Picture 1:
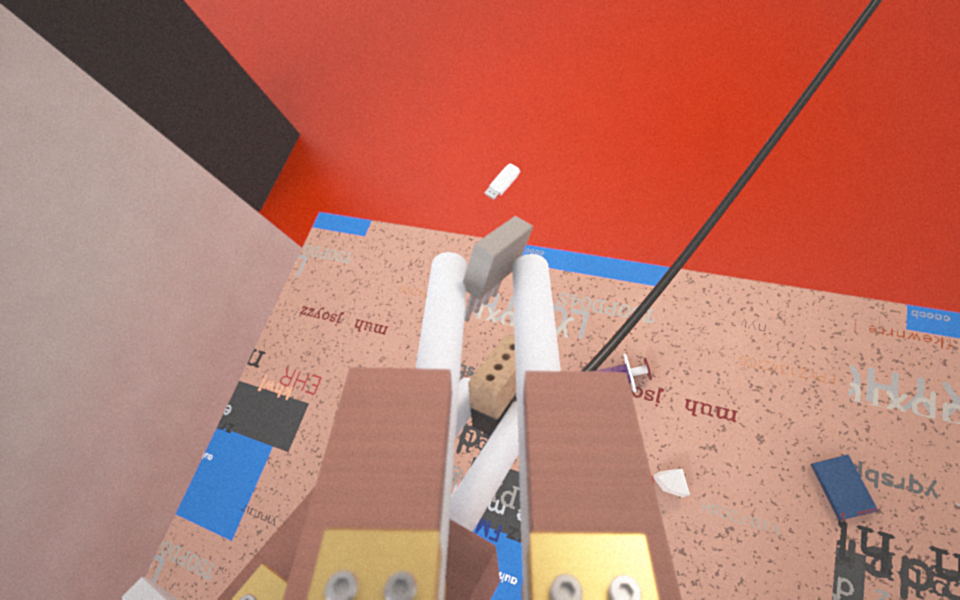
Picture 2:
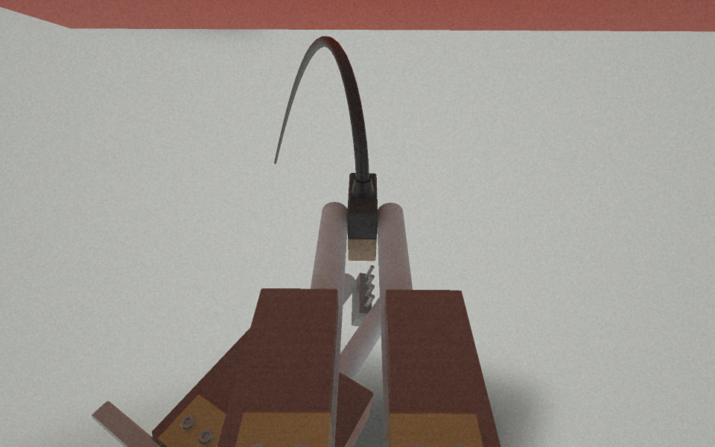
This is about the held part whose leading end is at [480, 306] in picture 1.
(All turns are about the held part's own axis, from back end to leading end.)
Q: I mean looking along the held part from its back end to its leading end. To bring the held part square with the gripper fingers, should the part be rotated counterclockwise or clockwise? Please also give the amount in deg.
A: counterclockwise, 31°
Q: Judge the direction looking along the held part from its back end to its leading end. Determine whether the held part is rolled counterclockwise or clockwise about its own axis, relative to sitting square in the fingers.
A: clockwise
